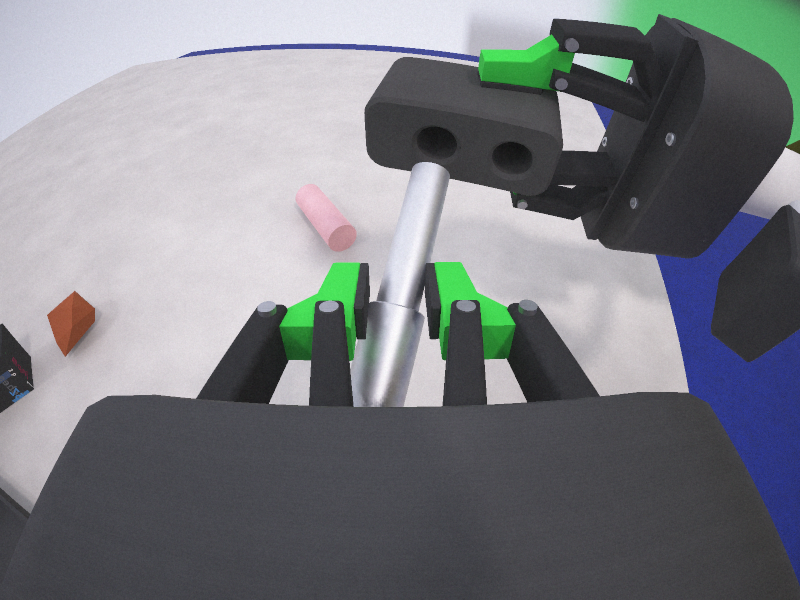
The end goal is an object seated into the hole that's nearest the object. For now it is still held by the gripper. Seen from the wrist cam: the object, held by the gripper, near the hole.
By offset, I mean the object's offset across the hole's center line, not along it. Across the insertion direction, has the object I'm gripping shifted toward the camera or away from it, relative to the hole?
It has shifted away from the camera.
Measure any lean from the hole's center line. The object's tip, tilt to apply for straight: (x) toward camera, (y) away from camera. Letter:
y
